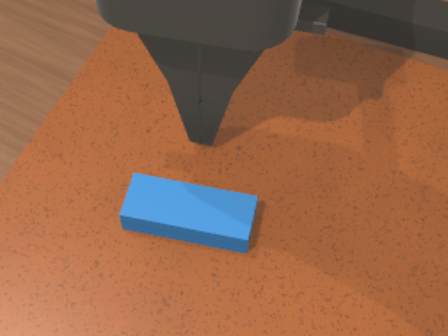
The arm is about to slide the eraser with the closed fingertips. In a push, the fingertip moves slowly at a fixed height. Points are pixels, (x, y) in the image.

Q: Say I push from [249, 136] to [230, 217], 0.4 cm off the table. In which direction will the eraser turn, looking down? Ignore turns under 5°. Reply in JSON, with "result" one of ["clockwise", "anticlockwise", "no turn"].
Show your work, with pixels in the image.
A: In the image, it goes mostly down.
The center of mass is at [189, 212].
The push's line passes right of the center of mass.
Pushing down, right of the center of mass, turns it clockwise.
Answer: {"result": "clockwise"}
